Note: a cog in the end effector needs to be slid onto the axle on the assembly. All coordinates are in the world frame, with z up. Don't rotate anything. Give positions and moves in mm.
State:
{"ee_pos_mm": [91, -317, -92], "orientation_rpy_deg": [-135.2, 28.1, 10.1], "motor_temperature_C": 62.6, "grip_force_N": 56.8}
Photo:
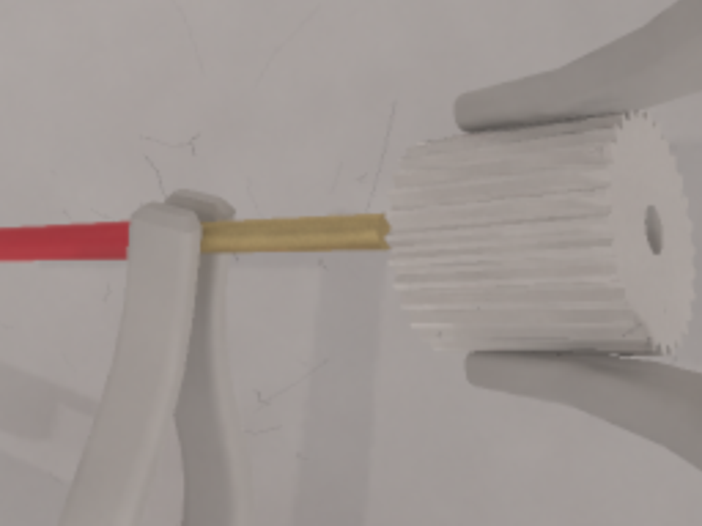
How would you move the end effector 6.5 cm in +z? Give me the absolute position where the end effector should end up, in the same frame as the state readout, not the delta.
[91, -317, -27]
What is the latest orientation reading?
[-135.2, 28.1, 10.1]
